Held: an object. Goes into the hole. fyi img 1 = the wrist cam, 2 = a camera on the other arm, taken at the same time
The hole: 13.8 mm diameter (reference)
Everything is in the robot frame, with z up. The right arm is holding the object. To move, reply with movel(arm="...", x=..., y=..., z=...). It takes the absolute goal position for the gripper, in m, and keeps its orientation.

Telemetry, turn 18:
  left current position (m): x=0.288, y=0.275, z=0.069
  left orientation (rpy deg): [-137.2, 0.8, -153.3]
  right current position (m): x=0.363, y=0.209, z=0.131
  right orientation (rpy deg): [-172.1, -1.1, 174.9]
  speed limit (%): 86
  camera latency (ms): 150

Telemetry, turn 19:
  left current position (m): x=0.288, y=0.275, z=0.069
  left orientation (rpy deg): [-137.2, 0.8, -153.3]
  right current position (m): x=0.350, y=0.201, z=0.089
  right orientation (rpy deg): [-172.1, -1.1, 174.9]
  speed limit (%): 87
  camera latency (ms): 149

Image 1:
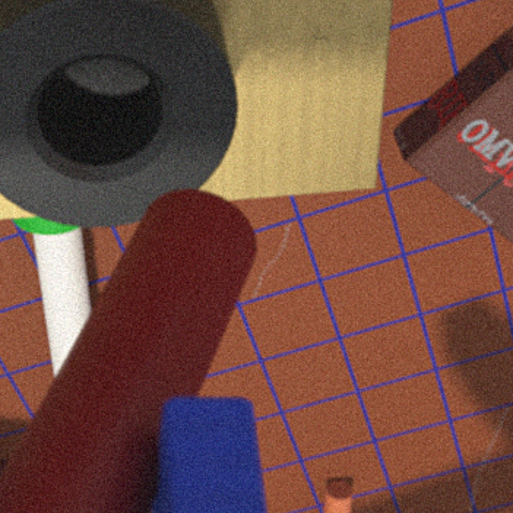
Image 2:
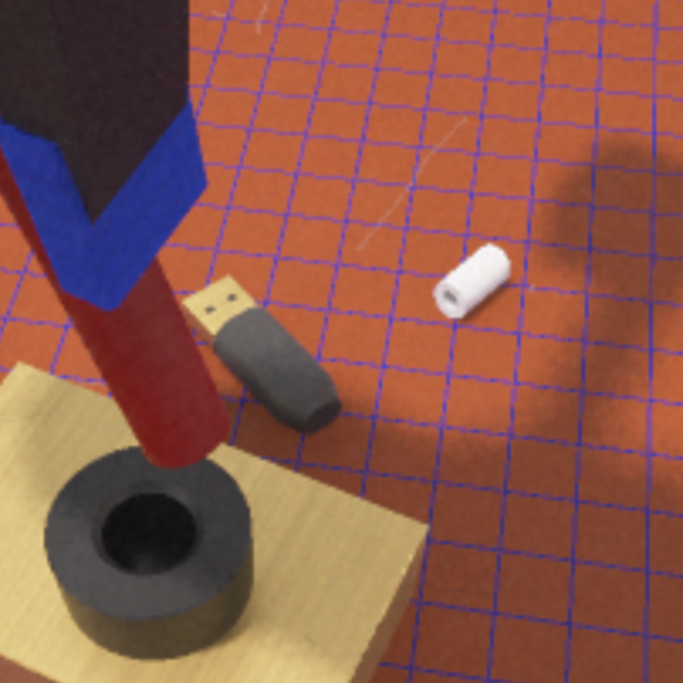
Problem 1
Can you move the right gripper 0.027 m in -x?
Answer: movel(arm="right", x=0.323, y=0.201, z=0.089)
